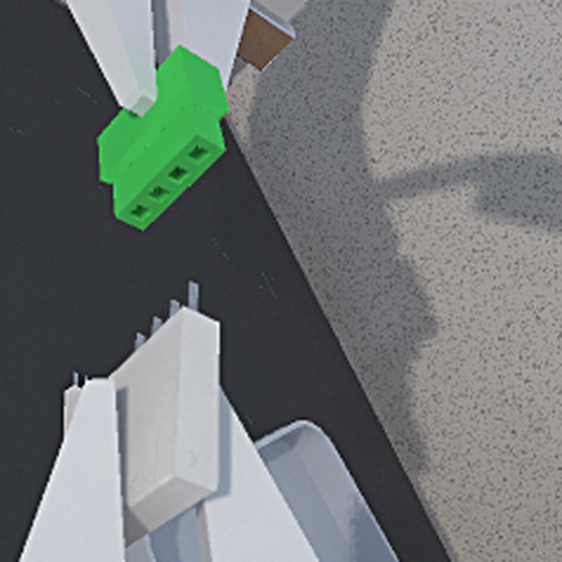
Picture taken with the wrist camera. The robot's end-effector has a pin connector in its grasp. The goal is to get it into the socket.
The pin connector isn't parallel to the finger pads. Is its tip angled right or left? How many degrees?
Right, 8°
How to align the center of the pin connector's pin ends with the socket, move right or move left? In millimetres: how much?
Right, 3.5 mm
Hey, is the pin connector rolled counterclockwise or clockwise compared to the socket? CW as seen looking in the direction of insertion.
Counterclockwise
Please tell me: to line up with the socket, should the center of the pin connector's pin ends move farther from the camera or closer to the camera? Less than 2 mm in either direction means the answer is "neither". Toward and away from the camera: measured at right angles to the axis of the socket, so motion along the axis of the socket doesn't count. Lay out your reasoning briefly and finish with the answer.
Tip at (163, 312), socket at (168, 185)
Gap along the axis ≈ 19.2 mm
Pushed straight in, it lands at (153, 226)
Its miss has a component of 39.1 px farther from the camera
Scale that way ≈ 4.26 px/mm
Offset = 39.1 / 4.26 = 9.2 mm
So: Closer
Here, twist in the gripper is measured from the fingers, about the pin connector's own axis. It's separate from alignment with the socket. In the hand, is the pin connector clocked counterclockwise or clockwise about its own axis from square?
Clockwise
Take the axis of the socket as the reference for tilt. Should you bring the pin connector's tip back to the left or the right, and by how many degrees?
The left, 8°
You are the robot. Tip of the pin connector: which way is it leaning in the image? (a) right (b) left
a
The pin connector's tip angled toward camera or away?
away
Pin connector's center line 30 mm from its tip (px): (151, 483)
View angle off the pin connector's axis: 49°
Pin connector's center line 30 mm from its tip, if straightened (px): (185, 488)
